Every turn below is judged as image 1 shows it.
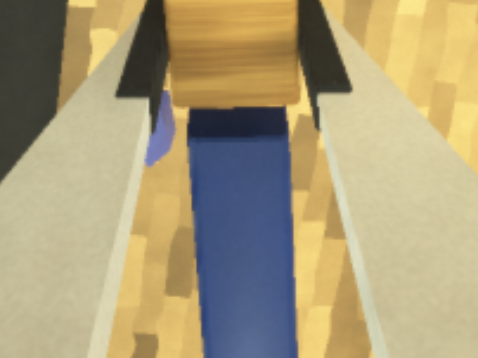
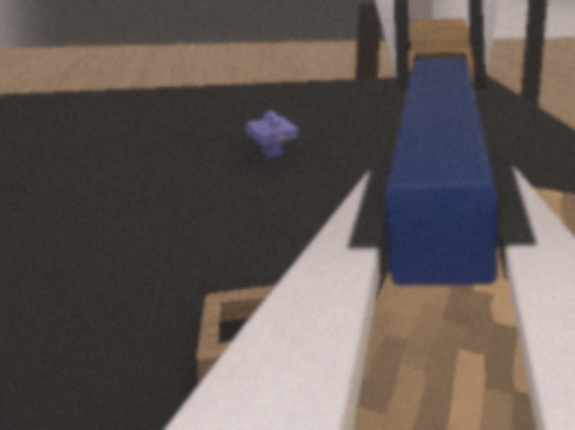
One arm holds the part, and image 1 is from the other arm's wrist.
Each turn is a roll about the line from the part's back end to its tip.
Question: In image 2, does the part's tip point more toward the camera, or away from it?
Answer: Away

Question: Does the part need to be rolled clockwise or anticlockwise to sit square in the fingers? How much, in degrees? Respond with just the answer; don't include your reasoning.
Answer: 0.0 degrees
